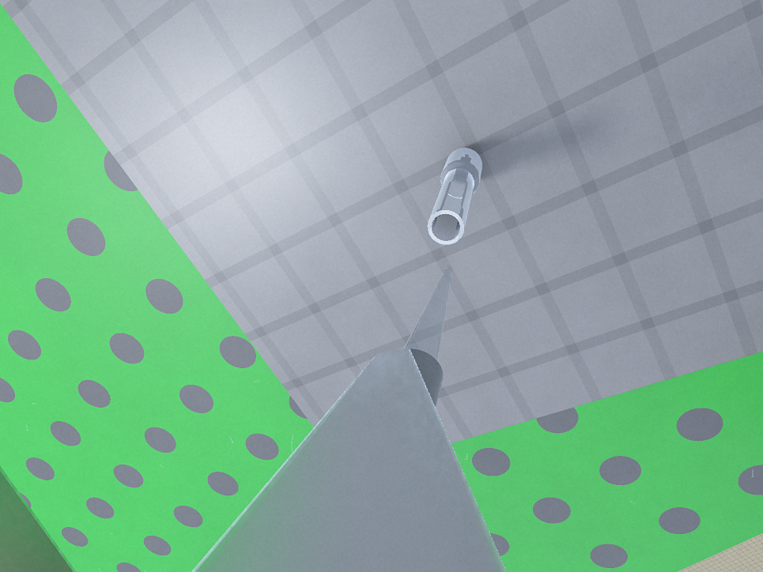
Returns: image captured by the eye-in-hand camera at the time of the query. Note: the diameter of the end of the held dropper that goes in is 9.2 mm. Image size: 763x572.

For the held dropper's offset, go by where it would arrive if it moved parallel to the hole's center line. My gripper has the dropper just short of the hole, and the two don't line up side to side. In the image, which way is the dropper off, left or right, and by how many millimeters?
Right, 4 mm
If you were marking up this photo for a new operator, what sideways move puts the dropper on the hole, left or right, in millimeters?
Left, 4 mm
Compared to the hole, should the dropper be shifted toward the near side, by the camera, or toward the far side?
Toward the near side, 2 mm.
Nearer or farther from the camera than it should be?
farther
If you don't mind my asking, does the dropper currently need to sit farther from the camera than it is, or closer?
closer
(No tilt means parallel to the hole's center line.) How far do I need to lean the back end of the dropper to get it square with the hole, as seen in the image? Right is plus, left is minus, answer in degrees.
2.3°
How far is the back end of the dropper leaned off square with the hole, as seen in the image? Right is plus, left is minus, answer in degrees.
-2.3°
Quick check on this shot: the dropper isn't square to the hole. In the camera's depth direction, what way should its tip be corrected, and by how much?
Away from the camera, 1.7°
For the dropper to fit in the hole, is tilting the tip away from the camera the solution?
Yes
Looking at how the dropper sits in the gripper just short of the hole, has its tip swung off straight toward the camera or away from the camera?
Its tip has swung 1.7° toward the camera.
